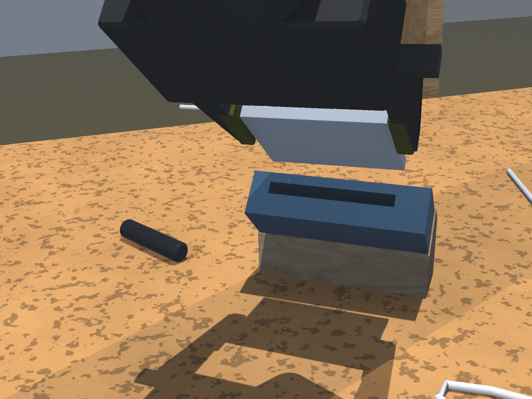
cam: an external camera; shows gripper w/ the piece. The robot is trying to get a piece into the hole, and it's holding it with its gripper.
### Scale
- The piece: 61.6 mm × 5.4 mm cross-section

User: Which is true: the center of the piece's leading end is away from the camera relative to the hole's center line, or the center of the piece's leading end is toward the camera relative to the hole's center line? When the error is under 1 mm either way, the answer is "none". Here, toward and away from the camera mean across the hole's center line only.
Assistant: Away
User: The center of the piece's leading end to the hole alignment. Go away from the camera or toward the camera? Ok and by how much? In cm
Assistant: Toward, 0.39 cm
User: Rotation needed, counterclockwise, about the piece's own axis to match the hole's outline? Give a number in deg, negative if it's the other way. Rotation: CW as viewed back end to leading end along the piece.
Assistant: -1
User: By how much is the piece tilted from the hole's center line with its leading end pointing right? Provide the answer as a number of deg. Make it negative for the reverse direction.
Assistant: 3
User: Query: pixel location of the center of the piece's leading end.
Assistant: (337, 160)
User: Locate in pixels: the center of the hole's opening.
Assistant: (330, 193)
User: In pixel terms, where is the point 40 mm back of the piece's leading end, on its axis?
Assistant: (317, 121)
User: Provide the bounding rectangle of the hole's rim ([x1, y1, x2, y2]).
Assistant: [267, 181, 395, 206]
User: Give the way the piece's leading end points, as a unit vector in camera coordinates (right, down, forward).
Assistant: [0.30, 0.34, 0.89]
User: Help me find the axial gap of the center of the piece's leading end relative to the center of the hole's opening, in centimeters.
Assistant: 2.18 cm
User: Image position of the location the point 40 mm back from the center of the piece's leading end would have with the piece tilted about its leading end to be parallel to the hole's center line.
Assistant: (320, 117)
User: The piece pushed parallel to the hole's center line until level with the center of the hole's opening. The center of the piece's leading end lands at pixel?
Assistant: (344, 179)
